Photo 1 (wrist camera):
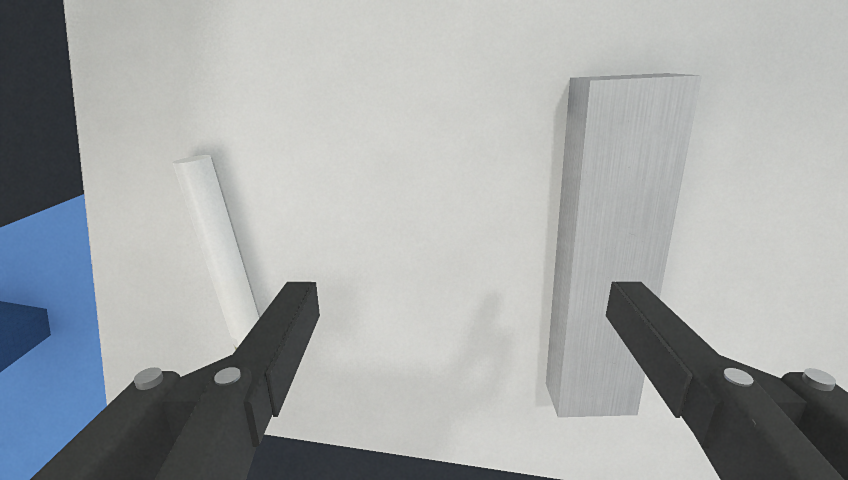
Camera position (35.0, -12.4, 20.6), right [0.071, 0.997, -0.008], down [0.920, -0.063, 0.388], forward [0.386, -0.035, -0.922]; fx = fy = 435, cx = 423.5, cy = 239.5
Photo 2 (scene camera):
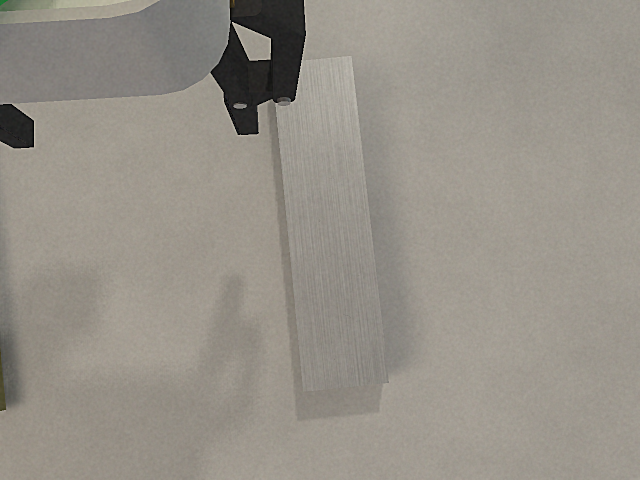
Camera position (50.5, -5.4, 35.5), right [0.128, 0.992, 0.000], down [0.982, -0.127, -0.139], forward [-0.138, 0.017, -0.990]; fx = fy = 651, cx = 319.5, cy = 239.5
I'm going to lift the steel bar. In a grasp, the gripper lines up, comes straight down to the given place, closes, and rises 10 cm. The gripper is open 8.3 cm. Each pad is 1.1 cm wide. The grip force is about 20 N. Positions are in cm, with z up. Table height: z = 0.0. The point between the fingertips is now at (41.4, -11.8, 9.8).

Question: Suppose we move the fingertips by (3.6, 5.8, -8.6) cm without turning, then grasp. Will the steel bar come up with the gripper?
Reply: Yes.

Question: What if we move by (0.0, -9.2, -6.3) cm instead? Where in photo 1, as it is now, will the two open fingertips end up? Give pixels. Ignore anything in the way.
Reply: (139, 236) and (333, 236)

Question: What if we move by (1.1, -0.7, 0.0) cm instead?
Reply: (300, 331) and (580, 331)
